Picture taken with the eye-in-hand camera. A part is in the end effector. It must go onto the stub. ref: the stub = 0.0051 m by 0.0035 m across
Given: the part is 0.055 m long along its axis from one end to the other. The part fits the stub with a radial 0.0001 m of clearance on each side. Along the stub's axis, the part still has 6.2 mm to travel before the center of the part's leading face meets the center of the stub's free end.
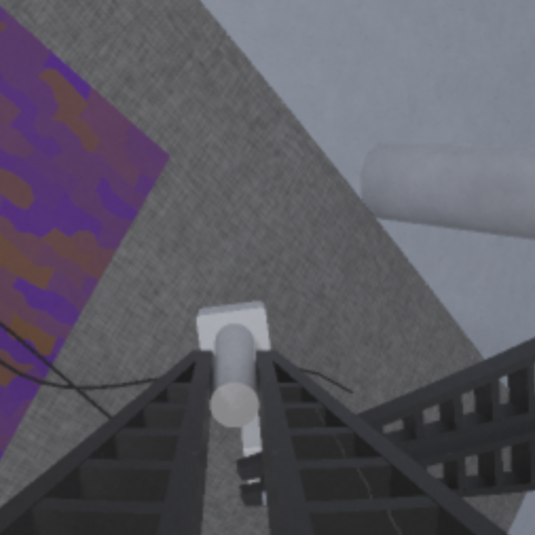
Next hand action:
Move the part 0.45 cm to the right and 4.23 cm further from the camera. Then guide it straight on.

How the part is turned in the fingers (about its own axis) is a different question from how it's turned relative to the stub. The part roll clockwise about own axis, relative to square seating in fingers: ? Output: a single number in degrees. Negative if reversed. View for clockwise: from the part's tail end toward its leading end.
-7
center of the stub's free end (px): (273, 497)
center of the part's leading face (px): (234, 332)
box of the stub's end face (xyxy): [261, 489, 284, 505]
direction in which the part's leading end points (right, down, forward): [-0.01, -0.02, 1.00]
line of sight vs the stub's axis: 23°
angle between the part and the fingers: 1°
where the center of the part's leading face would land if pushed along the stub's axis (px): (234, 327)
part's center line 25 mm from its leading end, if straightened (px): (235, 358)
